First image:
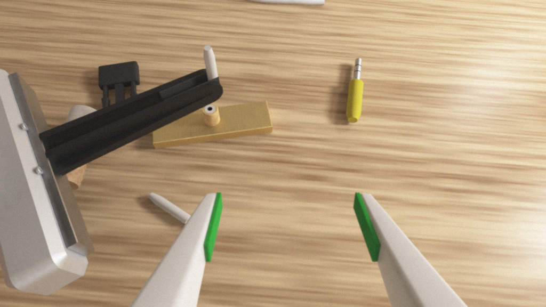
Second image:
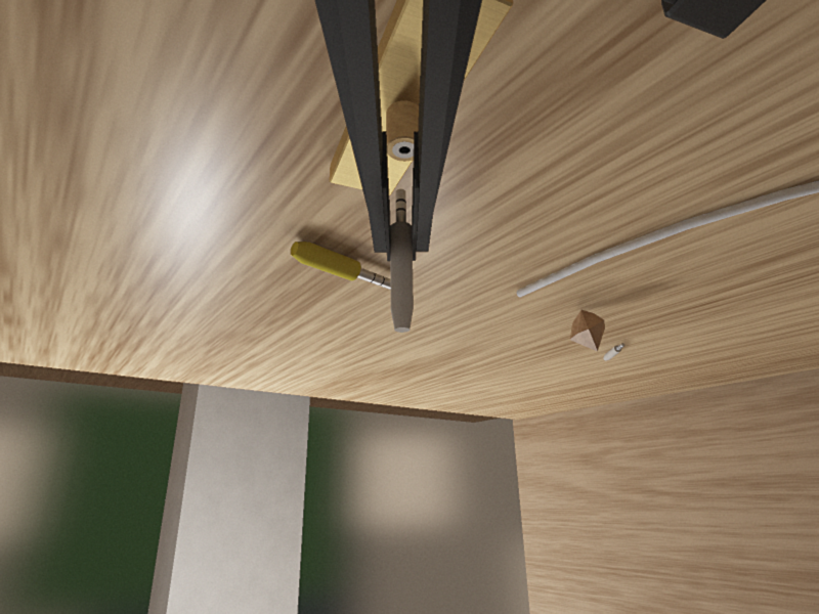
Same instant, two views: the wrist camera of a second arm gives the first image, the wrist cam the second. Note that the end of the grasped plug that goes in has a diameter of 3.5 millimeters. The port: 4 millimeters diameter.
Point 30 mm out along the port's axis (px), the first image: [204, 83]
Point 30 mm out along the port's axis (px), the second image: [405, 228]
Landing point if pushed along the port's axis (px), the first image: [218, 106]
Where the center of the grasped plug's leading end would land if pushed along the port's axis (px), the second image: [400, 162]
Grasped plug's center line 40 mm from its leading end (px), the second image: [401, 301]
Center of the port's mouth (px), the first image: [209, 108]

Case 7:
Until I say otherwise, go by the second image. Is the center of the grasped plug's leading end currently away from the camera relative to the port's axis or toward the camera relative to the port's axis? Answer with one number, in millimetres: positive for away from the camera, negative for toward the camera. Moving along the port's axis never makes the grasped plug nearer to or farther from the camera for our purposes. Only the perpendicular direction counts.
6.5
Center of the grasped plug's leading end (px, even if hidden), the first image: [216, 97]

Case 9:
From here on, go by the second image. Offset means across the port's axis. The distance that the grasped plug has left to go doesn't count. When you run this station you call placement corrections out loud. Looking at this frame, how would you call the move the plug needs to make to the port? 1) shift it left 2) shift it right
2

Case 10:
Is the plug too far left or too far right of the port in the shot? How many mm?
Left, 1.4 mm
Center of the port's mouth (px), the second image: [404, 150]
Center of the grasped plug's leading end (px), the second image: [400, 190]

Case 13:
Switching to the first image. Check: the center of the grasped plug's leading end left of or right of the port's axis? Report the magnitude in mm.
Right, 6.7 mm

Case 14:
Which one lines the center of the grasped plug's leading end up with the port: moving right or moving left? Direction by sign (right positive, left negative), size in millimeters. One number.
-6.7
